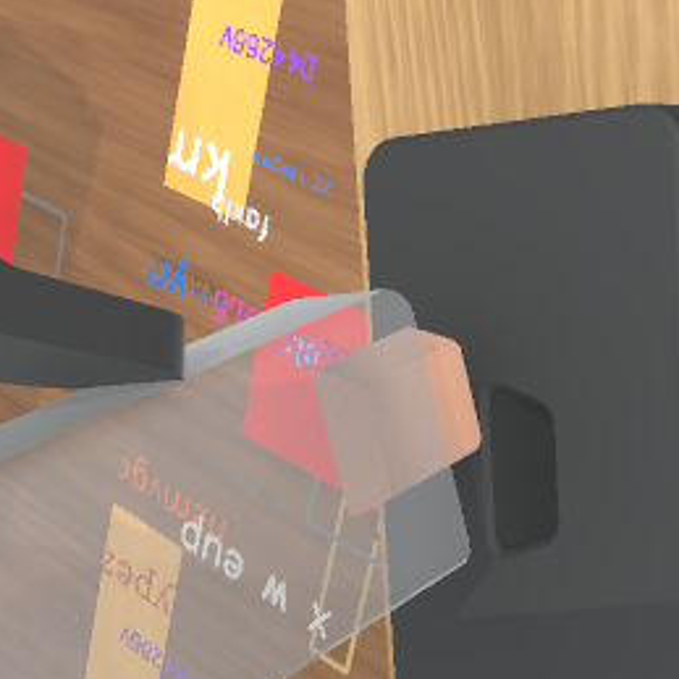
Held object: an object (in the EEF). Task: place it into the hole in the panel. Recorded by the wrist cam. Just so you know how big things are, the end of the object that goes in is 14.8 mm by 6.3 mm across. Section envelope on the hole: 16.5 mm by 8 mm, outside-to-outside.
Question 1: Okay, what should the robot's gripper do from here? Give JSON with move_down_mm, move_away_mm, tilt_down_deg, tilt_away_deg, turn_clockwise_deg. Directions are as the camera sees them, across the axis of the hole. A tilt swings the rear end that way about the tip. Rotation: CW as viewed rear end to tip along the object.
{"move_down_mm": 8.9, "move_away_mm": -5.7, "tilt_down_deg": -13, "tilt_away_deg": -1, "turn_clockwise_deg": 2}
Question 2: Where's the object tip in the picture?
[447, 394]
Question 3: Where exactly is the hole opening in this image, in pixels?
[519, 472]
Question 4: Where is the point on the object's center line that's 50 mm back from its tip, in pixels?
[73, 592]
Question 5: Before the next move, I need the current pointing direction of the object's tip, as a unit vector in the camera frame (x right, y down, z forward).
[0.65, -0.38, 0.66]
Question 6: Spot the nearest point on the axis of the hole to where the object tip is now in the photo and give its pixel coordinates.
[507, 474]
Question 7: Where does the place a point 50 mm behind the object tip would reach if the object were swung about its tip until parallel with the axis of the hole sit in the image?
[39, 458]
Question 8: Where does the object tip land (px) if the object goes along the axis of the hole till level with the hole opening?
[459, 392]
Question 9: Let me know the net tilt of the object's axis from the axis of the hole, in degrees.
13°
